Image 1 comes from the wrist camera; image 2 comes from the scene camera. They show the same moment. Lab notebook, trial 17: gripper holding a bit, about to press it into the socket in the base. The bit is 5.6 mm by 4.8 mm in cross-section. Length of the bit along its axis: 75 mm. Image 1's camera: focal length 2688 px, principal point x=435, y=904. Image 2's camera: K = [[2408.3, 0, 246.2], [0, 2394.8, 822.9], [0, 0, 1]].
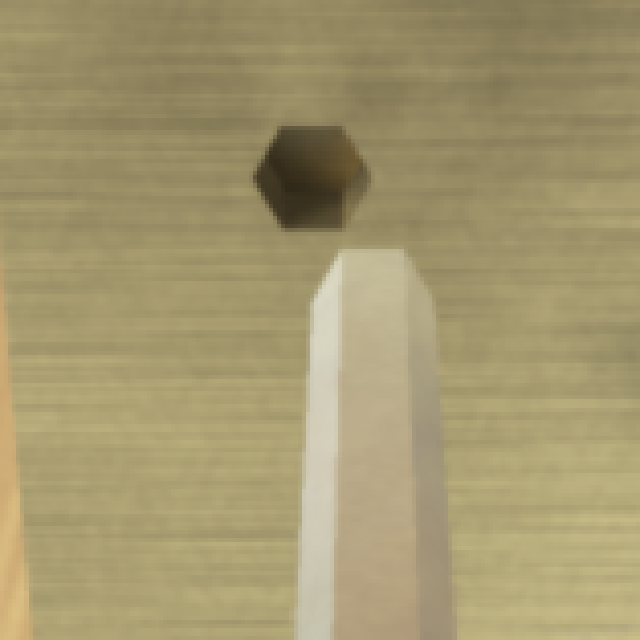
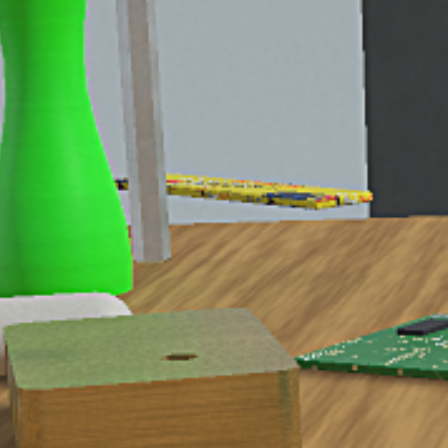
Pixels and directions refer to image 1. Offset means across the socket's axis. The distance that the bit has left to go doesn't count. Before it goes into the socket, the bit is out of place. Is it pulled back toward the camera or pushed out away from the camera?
Pushed out
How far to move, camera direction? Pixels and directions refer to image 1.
1.4 mm toward the camera.
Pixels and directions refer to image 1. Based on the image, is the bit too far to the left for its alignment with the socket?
No
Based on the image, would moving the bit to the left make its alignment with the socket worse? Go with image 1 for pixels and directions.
No
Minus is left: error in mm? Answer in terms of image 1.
3.1 mm
